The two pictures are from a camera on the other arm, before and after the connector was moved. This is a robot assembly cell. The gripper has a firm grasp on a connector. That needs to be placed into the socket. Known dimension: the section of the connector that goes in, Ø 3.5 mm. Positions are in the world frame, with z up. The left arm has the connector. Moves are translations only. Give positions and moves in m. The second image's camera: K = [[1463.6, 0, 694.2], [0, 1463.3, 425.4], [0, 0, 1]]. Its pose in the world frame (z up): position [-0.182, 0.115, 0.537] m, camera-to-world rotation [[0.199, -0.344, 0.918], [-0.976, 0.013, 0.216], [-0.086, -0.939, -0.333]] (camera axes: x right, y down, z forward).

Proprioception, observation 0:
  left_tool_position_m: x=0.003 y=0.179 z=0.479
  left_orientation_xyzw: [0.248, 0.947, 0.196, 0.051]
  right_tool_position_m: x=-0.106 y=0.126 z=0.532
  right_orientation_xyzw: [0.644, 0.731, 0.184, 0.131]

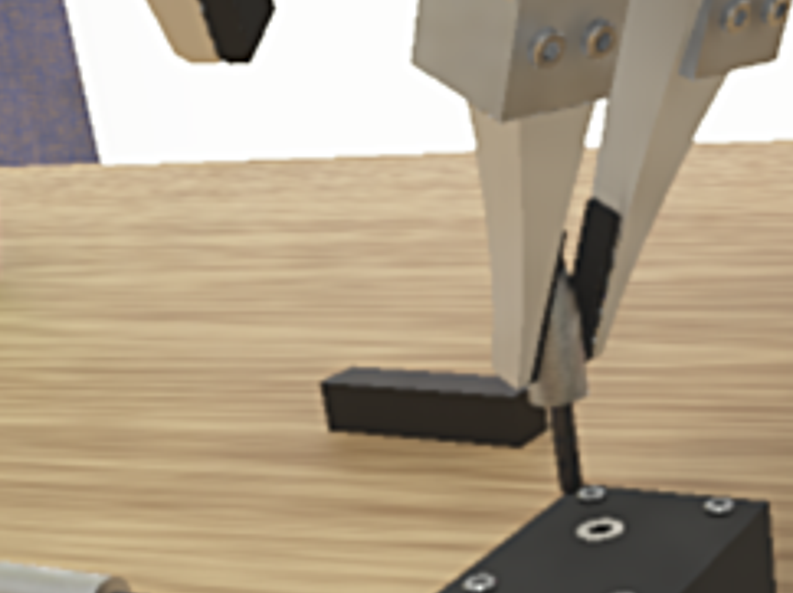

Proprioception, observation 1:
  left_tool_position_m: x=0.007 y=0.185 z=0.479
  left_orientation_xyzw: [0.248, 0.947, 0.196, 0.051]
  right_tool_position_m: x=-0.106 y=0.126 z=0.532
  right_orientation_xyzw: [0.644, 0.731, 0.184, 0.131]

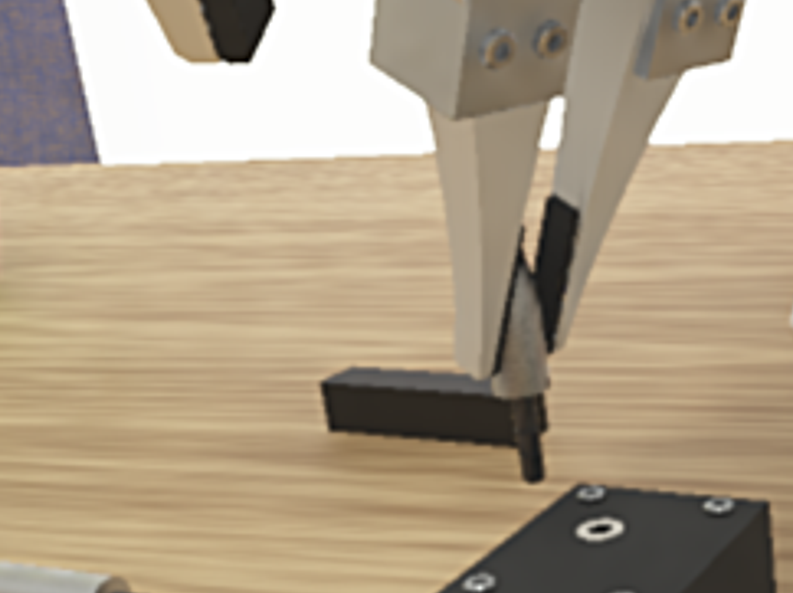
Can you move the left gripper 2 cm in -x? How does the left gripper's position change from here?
x=-0.020 y=0.000 z=0.000
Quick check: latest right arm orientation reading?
[0.644, 0.731, 0.184, 0.131]
